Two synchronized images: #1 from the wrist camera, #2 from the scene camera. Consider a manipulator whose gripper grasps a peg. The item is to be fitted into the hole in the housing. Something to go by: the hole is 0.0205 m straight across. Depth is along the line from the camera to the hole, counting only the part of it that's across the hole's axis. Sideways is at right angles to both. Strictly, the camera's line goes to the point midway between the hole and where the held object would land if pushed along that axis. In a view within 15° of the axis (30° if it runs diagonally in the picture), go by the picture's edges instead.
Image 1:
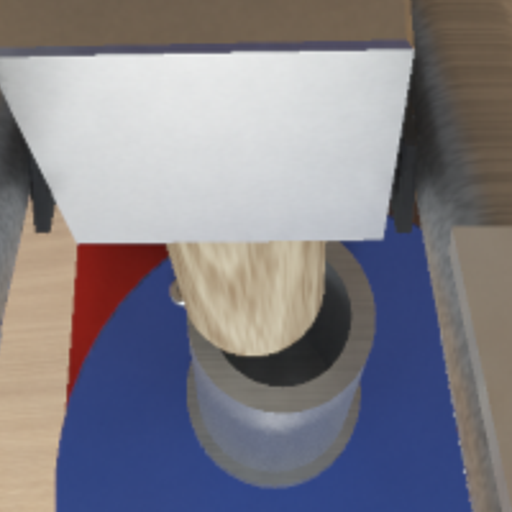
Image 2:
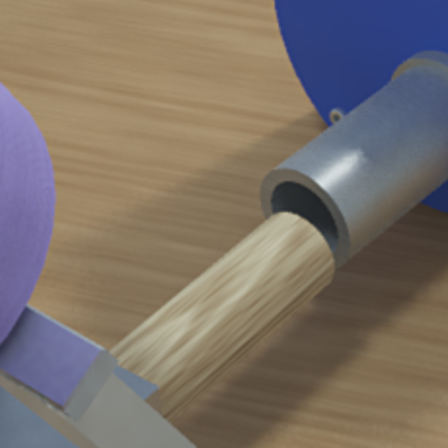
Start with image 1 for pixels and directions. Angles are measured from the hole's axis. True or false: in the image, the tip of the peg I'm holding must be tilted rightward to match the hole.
False

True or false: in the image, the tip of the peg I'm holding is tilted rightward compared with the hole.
True

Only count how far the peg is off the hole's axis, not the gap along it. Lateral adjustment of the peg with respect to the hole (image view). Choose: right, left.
Right

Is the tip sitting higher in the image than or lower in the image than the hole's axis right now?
higher
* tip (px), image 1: (252, 281)
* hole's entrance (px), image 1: (281, 312)
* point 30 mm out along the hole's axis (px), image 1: (287, 250)
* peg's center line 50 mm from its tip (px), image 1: (236, 150)
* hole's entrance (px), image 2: (304, 219)
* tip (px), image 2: (299, 250)
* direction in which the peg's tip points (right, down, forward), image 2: [0.60, -0.46, 0.65]
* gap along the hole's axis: 6.9 mm
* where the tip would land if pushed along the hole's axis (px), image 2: (318, 234)
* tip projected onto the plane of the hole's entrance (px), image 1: (252, 295)
